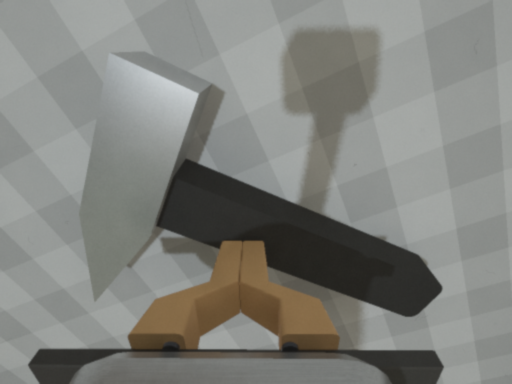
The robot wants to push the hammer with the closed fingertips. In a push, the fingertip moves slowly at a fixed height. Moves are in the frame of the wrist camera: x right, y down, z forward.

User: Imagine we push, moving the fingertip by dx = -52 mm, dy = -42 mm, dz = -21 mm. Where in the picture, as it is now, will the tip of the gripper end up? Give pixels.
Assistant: (113, 165)

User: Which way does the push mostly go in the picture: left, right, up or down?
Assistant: left

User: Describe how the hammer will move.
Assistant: It slides along with almost no turn.
